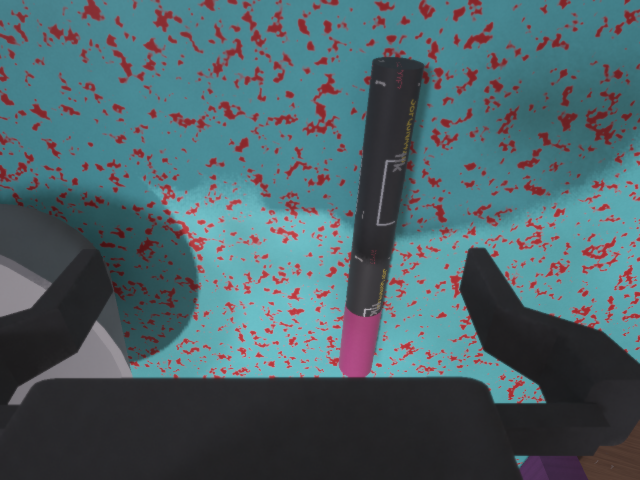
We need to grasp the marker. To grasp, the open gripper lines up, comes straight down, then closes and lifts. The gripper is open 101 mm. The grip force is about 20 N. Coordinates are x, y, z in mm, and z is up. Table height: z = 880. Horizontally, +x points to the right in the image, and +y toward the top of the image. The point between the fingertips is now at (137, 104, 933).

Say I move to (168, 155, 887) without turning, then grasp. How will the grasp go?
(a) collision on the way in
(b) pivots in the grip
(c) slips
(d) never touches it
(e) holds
e
